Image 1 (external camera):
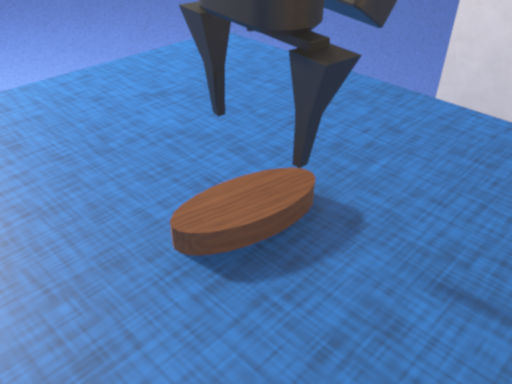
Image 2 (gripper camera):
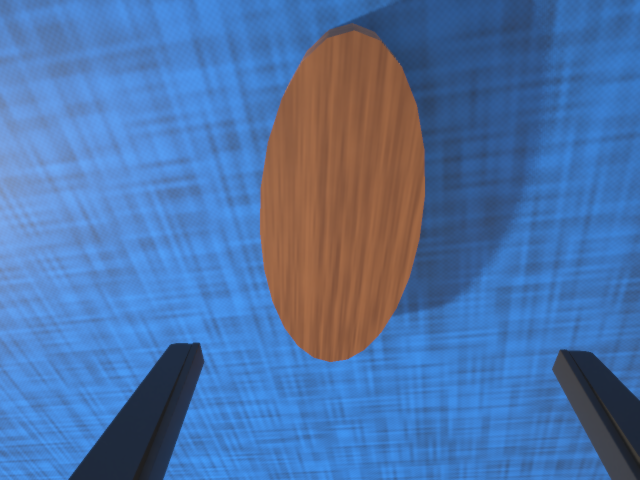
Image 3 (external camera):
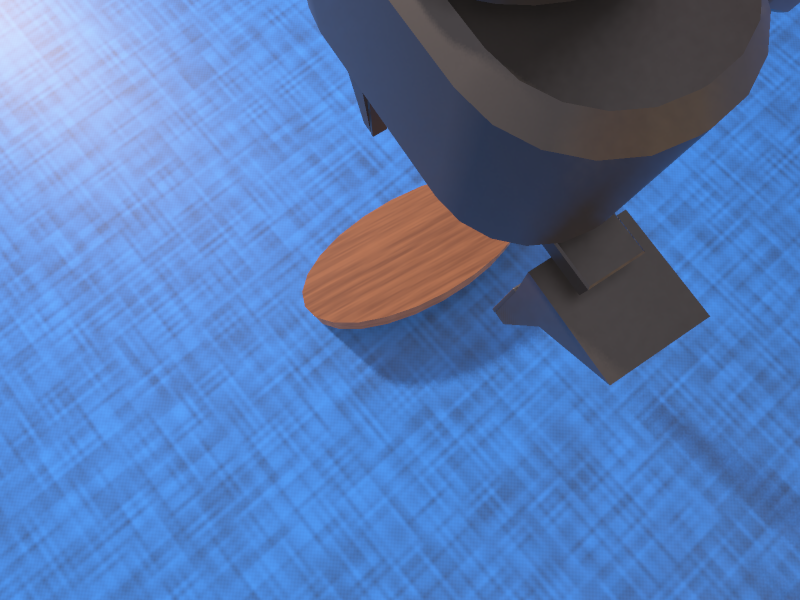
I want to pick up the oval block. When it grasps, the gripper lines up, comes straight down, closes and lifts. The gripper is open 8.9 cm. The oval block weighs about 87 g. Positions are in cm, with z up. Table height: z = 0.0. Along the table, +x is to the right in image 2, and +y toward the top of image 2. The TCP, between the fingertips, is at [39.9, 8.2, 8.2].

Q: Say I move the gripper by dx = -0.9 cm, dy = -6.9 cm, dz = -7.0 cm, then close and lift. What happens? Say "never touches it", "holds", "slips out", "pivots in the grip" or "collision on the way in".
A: slips out

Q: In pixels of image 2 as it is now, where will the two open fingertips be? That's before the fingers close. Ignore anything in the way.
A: [244, 343] and [429, 346]

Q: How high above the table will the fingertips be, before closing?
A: 1.3 cm
